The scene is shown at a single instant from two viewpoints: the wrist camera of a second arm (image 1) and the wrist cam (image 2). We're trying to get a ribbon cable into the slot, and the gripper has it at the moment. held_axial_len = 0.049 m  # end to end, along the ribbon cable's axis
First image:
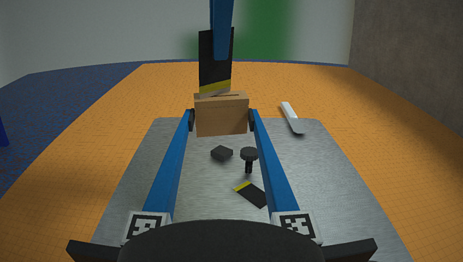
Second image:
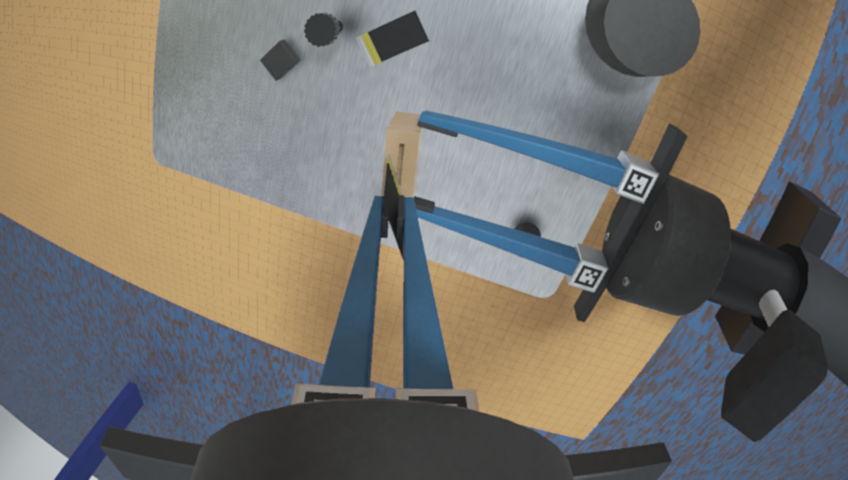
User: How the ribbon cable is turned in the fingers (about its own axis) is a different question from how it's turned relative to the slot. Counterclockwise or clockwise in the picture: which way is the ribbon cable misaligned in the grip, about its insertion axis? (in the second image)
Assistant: counterclockwise
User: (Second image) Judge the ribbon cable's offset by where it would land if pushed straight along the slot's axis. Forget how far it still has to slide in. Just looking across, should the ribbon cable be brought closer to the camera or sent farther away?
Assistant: closer
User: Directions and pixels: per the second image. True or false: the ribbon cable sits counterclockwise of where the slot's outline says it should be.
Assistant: True.
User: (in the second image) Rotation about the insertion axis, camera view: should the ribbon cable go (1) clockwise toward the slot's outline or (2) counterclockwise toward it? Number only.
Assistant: 1
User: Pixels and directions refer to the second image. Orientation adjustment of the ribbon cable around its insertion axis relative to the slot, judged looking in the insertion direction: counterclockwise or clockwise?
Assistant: clockwise
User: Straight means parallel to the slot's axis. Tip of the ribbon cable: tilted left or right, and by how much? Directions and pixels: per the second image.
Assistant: Left by 6°
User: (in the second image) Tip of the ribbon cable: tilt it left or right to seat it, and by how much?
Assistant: Right by 6°
